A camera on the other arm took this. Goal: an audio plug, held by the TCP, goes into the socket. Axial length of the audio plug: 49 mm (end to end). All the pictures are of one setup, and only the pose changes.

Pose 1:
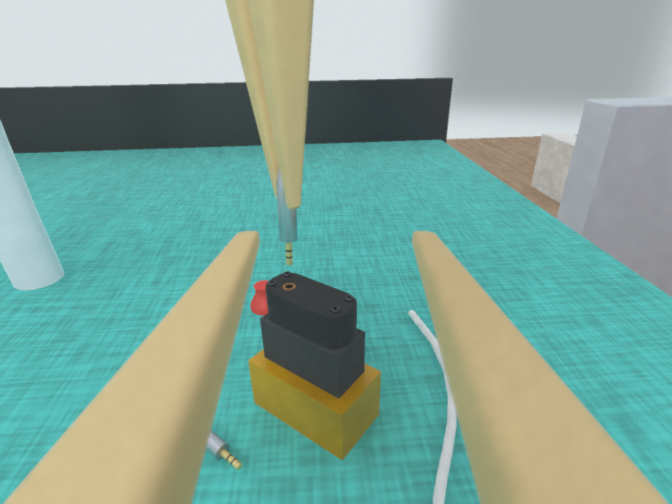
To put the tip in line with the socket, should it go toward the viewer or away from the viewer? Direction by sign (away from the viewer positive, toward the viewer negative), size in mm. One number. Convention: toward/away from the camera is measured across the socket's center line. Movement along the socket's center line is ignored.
0
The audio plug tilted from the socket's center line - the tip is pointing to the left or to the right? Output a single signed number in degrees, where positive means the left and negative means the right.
2
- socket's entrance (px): (289,286)
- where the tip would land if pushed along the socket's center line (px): (291,286)

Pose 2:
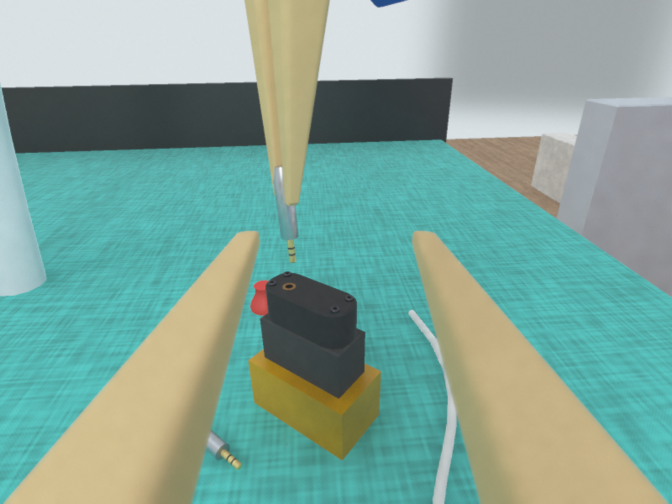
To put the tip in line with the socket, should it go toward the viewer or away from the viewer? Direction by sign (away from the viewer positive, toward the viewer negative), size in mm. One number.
-4
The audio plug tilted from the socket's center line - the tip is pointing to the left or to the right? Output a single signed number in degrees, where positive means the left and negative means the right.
-3
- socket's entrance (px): (289,286)
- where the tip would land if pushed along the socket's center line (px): (294,282)

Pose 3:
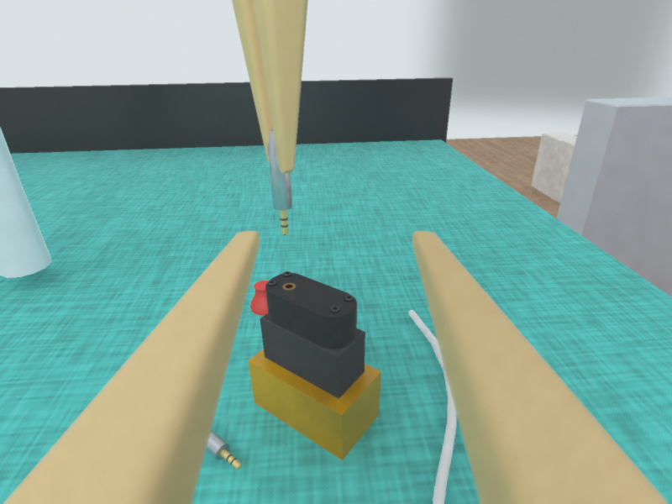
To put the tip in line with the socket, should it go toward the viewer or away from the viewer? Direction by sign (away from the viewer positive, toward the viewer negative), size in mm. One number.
0
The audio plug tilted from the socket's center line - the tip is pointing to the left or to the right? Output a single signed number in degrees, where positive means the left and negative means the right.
0
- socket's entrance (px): (289,286)
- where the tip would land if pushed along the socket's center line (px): (289,286)
